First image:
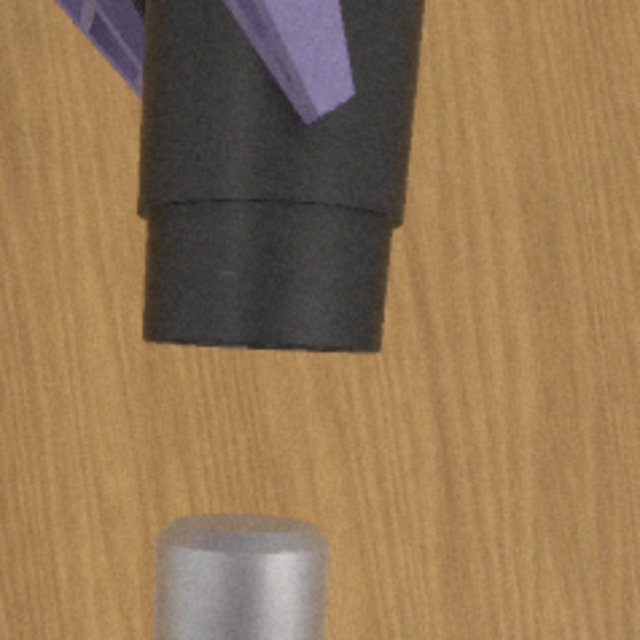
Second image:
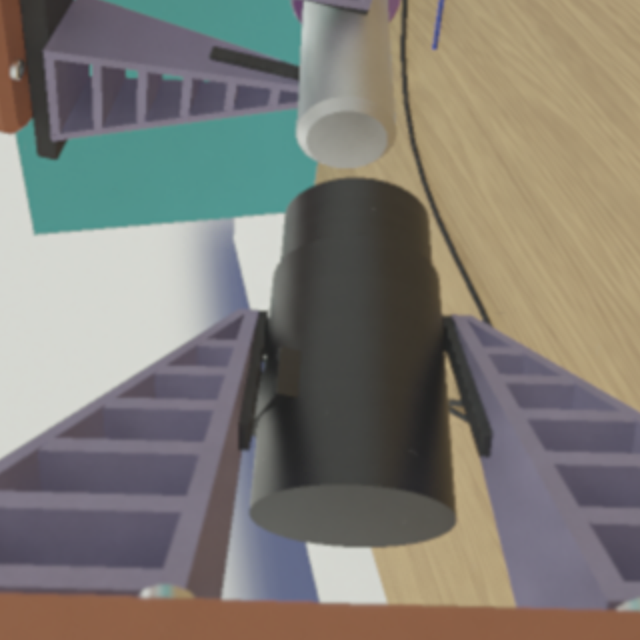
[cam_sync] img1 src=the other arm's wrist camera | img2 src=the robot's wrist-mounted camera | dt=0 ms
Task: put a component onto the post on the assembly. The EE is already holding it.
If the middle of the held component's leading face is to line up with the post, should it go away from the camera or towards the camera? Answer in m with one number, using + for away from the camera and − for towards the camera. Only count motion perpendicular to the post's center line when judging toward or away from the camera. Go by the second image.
-0.002

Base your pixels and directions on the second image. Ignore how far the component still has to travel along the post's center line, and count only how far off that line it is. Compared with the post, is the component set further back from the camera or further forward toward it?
Further back

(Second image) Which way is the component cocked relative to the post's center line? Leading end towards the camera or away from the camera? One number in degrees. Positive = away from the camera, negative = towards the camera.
-1

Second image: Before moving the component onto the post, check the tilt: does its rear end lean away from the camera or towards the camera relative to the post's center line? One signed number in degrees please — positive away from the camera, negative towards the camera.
1

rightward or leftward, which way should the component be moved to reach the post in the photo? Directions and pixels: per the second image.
leftward

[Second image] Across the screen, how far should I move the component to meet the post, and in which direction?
2 mm to the left
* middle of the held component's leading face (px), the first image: (260, 347)
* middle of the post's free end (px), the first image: (242, 522)
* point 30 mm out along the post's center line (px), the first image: (252, 260)
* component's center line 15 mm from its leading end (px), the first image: (269, 211)
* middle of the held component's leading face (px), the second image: (356, 223)
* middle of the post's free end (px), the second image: (346, 140)
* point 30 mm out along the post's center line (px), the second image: (347, 258)
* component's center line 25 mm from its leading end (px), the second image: (354, 339)
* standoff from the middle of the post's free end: 0.020 m
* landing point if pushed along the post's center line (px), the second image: (355, 147)
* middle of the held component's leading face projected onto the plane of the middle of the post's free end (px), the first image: (252, 520)
